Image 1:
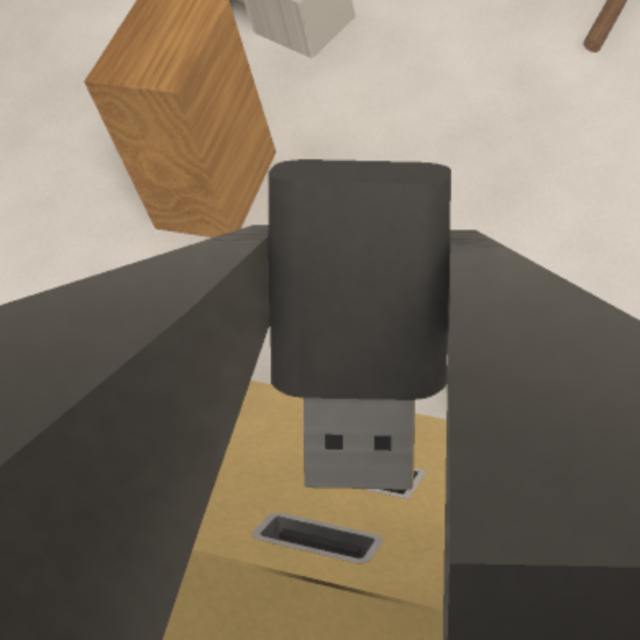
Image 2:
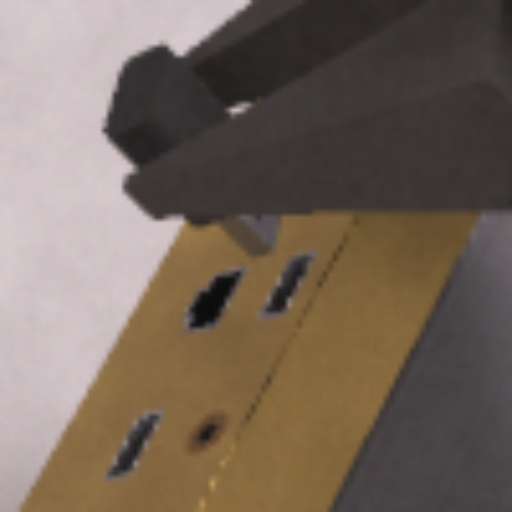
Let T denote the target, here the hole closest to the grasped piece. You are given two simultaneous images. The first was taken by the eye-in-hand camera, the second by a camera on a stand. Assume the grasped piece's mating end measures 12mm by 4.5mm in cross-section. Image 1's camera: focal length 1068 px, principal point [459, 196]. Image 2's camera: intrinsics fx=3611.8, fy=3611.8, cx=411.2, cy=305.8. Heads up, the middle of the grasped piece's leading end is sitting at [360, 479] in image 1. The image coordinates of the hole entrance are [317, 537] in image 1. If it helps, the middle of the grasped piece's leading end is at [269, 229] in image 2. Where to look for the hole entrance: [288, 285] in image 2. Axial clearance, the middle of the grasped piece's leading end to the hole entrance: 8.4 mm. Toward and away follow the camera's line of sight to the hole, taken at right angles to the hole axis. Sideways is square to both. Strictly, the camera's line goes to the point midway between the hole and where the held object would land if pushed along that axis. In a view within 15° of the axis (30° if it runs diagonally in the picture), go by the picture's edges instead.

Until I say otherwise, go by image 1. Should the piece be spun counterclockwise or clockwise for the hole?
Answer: Clockwise
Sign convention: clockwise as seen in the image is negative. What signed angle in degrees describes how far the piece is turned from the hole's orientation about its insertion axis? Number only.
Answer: 14
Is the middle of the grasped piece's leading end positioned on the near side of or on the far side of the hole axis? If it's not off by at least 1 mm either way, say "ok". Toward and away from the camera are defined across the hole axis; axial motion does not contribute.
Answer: near side
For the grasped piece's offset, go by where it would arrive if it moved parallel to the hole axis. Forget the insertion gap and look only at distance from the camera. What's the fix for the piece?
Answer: Move it away from the camera.
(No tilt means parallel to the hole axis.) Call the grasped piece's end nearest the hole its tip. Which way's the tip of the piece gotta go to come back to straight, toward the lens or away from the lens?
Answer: Toward
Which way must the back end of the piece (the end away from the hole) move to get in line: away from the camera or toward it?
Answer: Away from the camera
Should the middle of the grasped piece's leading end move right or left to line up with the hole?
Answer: left
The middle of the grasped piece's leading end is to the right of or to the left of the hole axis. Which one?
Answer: right
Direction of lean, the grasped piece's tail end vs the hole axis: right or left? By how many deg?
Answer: left, 5 deg
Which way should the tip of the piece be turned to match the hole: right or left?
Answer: Left
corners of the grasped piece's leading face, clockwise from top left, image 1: [309, 468], [414, 470], [412, 491], [303, 488]
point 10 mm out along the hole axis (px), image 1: [324, 456]
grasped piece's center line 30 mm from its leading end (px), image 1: [360, 221]
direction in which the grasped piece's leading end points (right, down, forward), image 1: [-0.03, 0.97, 0.25]
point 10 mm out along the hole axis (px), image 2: [250, 244]
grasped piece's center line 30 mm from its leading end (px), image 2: [157, 112]
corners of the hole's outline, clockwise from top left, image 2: [293, 258], [314, 254], [282, 311], [261, 316]
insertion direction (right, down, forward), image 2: [0.60, 0.65, 0.47]
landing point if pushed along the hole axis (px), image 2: [301, 263]
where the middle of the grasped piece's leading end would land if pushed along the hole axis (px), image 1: [353, 548]
